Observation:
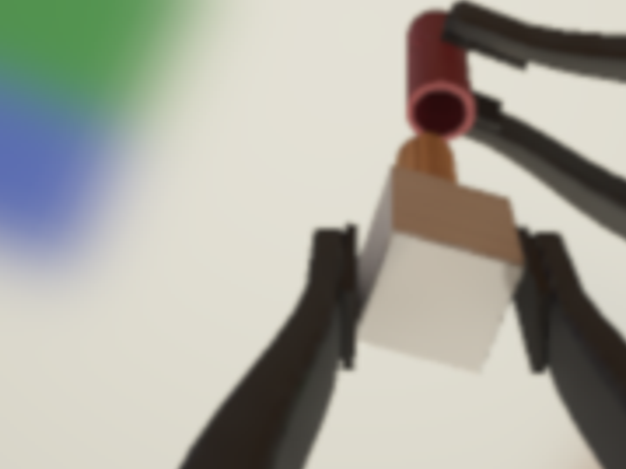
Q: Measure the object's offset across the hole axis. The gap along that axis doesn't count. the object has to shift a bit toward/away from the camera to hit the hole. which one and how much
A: away, 2.5 mm
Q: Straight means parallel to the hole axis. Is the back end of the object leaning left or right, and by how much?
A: Right, 2°
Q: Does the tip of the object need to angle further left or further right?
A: Further right
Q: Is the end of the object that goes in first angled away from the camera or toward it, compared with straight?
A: away
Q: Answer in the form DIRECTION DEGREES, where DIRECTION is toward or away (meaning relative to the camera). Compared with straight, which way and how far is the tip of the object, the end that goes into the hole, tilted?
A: away 7
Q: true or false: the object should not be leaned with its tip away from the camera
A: true
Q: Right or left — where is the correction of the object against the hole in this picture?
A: Right
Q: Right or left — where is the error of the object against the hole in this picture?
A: Left
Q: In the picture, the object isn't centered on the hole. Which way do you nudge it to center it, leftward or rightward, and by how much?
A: Rightward, 3.2 mm
